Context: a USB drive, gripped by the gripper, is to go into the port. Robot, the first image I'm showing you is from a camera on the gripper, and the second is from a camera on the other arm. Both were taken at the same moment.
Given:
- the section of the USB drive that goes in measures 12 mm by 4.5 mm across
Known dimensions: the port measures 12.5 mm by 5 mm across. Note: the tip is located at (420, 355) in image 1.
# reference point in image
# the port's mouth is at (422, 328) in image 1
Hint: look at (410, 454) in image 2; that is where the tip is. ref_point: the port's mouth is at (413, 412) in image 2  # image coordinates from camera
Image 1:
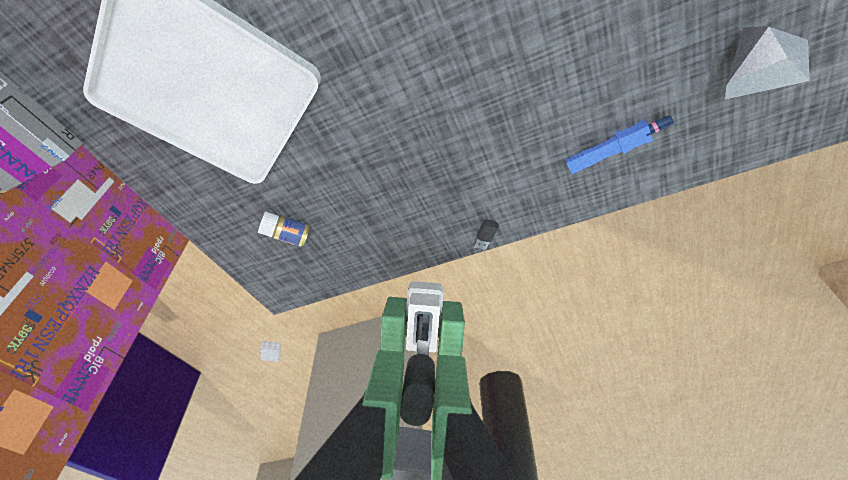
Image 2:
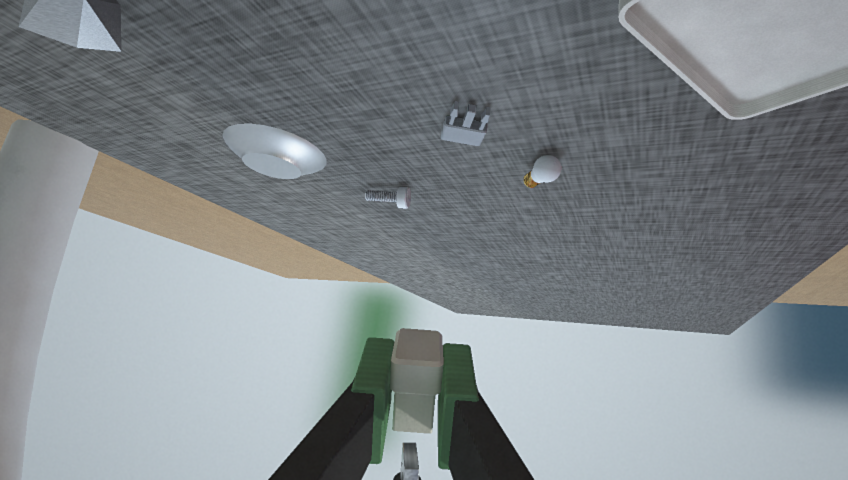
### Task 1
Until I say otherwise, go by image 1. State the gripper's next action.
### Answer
Roll the USB drive 7° anticlockwise, as seen from its tail end. Shift the USB drive 5.0 mm nearer to the camera. Then guide it straight in.
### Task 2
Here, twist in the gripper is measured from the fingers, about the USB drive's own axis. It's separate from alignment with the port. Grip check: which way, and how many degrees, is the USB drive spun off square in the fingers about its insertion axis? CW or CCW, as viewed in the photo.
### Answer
CW 7°
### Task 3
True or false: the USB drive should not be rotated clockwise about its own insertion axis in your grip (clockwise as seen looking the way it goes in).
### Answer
True
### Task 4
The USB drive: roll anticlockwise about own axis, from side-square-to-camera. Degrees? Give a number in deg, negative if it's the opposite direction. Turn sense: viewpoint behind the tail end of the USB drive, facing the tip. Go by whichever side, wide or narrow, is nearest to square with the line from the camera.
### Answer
-7
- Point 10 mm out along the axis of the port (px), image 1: (421, 340)
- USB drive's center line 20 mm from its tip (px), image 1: (418, 385)
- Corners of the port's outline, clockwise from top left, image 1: (417, 313), (430, 314), (427, 343), (415, 342)
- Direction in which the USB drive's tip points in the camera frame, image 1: [0.03, -0.24, 0.97]
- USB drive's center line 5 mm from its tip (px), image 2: (409, 468)
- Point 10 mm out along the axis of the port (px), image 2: (411, 439)
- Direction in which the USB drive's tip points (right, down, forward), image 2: [0.07, -0.97, -0.23]
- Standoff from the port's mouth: 11.8 mm
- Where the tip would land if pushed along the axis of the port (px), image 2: (413, 422)
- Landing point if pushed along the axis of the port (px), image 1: (421, 340)
